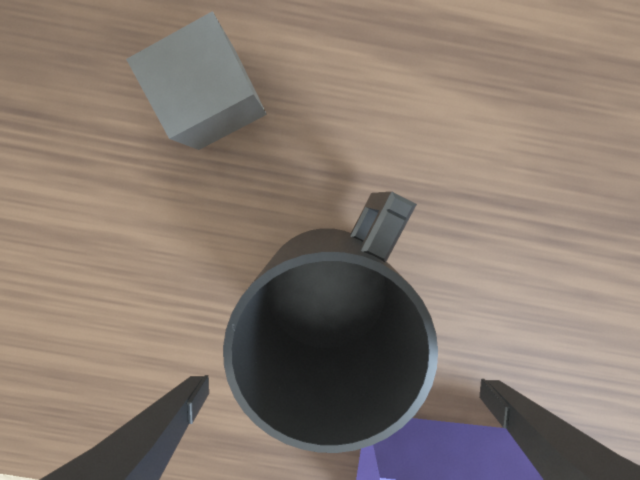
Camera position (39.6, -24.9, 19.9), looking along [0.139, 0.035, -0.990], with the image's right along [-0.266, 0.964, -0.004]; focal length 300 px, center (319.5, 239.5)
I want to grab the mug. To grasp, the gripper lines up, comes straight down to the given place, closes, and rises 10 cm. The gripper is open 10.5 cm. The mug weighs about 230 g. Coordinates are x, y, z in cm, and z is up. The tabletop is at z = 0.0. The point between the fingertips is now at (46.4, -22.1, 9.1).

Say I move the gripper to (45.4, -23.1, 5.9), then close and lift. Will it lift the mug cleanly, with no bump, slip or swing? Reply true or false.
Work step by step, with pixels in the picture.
Open fingertips: (217, 321) and (432, 324)
Their height above the table: 5.9 cm
Way in: clear.
The fingers overlap it by 2.7 cm from their tips.
Width at the pads: 8.5 cm
Once gripped, the pads press on it head-on.
Weight: about 230 g
Center of mass: (332, 301), 0.4 cm horizontally from the middle of where it's gripped
The pads can hold that.
Answer: true

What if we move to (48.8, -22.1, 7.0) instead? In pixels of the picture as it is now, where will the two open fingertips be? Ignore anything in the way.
(214, 401) and (438, 404)

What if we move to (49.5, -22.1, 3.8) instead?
(231, 375) and (413, 378)

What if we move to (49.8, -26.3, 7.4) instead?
(118, 403) and (347, 406)

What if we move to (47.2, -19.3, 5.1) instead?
(286, 364) and (485, 367)

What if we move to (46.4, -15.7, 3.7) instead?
(353, 353) and (536, 356)

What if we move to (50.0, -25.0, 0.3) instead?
(204, 341) and (356, 343)
